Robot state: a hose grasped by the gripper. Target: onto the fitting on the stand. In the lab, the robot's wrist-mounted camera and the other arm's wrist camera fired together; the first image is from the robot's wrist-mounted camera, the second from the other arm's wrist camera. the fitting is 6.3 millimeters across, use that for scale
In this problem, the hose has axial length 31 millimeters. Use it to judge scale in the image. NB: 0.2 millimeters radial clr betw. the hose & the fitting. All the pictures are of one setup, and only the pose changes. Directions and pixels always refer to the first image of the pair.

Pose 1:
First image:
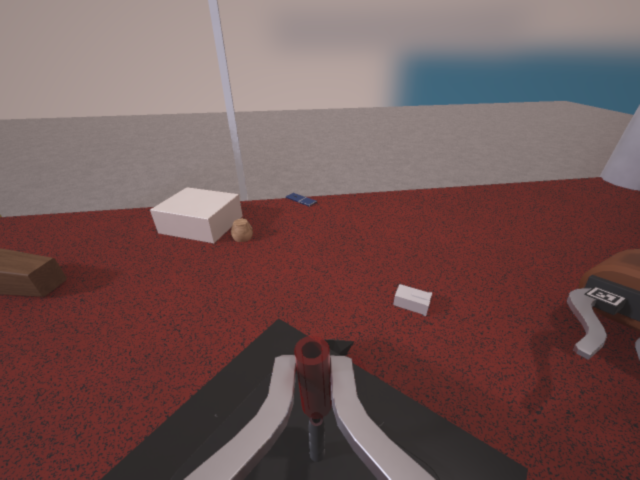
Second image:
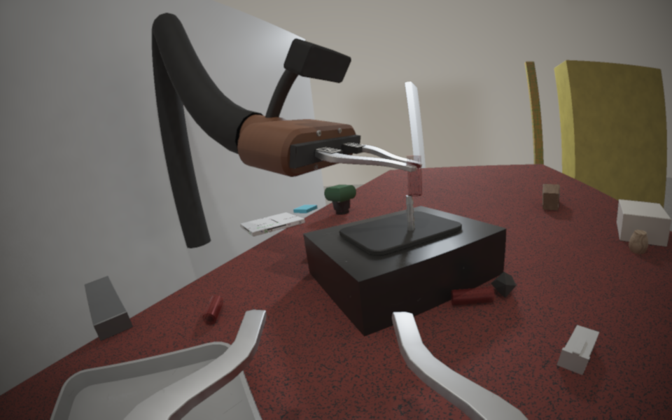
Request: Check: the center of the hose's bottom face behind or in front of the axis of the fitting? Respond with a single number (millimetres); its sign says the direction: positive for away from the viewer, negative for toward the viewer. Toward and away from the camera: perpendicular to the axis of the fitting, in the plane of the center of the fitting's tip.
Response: 5.2

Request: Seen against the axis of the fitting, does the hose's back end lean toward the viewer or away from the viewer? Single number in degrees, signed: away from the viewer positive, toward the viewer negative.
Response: 2

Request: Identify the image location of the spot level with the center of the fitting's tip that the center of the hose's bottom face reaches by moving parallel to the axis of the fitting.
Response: (316, 404)

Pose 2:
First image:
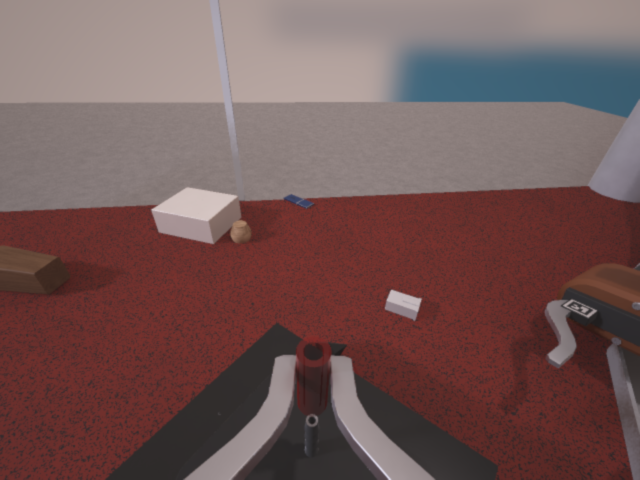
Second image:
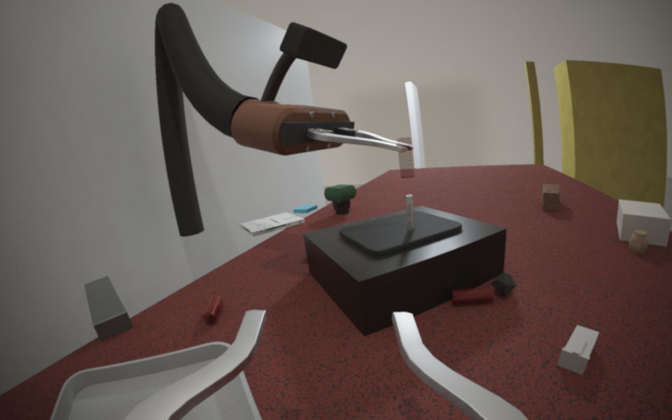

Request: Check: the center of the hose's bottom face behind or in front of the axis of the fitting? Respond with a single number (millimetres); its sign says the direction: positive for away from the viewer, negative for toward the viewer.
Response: -0.1

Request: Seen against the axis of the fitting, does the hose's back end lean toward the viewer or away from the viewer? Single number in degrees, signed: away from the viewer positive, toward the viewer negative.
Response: 0

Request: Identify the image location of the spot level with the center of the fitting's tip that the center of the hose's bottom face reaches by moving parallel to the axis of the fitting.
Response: (312, 420)
